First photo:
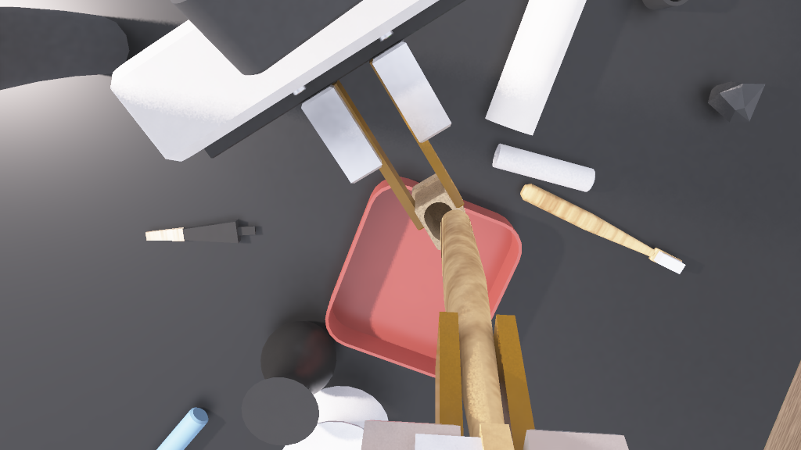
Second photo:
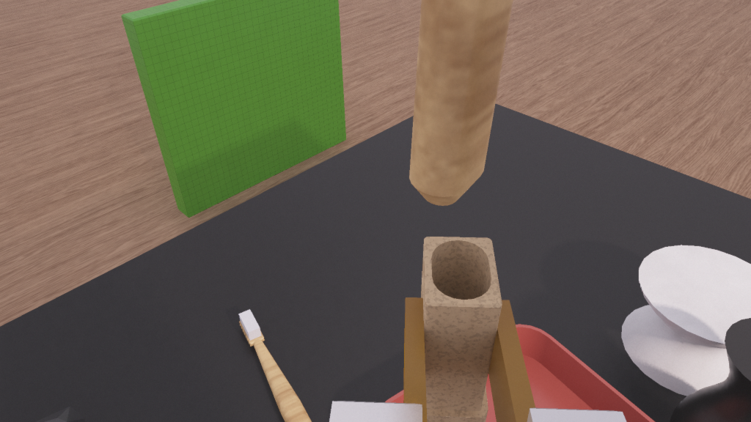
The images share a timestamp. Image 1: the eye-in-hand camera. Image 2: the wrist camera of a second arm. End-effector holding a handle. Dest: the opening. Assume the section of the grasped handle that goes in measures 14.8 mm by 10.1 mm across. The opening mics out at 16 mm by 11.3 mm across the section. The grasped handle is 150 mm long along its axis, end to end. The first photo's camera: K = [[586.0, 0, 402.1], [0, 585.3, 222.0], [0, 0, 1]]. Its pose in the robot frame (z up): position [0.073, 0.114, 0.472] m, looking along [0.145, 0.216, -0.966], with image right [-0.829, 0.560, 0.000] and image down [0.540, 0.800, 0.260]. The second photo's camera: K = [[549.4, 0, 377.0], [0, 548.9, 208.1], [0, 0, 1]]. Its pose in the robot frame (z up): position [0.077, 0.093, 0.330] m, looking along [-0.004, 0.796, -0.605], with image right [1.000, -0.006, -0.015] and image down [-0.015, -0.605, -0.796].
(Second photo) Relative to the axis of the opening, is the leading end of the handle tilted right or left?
Left
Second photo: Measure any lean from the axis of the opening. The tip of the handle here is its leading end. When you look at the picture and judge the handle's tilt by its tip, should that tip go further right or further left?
The tip should go further right.
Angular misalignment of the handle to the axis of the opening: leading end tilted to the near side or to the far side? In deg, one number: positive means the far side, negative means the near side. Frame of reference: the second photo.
-1
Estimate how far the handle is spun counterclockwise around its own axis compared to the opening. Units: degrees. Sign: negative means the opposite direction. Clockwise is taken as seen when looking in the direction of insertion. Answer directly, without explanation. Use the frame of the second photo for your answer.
-33
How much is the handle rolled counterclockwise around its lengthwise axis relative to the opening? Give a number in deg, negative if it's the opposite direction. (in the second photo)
-33
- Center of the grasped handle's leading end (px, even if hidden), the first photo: [454, 227]
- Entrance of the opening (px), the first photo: [441, 221]
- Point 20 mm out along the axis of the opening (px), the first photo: [444, 234]
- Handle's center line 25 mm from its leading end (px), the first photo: [458, 248]
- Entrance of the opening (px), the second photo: [460, 268]
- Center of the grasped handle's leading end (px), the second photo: [444, 190]
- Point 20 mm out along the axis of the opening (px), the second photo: [470, 187]
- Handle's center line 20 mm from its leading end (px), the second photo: [457, 84]
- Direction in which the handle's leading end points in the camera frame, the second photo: [-0.02, 0.78, 0.63]
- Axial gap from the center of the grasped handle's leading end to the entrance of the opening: 19.3 mm
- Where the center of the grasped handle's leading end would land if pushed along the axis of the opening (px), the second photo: [438, 268]
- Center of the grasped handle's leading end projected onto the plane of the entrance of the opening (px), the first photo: [451, 215]
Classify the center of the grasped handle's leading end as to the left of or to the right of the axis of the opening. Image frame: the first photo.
Right
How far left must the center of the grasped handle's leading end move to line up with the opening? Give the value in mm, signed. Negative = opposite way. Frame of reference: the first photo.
+3.6
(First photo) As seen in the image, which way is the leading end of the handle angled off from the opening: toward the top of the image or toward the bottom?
top
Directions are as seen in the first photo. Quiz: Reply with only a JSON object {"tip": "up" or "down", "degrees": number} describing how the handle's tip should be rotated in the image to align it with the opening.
{"tip": "down", "degrees": 2}
